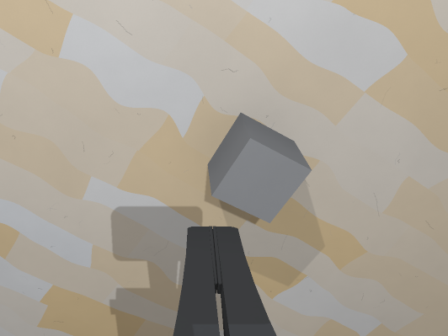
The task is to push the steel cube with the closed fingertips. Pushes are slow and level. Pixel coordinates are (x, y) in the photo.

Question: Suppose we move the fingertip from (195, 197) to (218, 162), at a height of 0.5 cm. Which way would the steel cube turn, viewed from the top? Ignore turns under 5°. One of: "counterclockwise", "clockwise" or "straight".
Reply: clockwise

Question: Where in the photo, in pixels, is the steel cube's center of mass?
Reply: (255, 167)

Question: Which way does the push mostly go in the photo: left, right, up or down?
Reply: up
